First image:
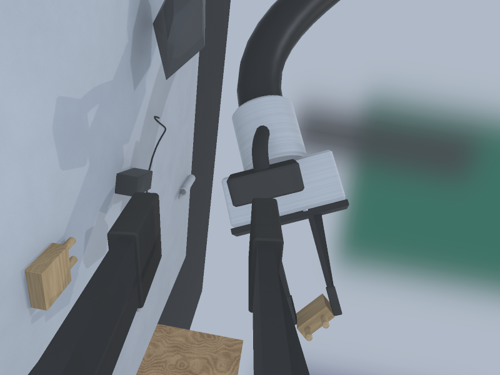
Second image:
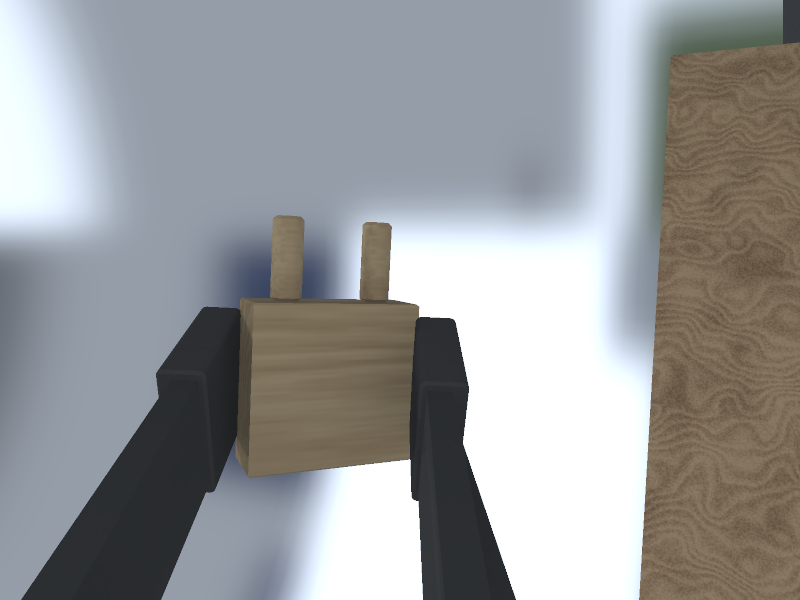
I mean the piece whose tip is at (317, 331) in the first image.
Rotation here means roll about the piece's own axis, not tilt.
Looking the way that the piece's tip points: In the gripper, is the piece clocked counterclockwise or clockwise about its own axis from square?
Clockwise
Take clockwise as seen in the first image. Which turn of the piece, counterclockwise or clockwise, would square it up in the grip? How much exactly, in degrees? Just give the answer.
Clockwise, 24.7°
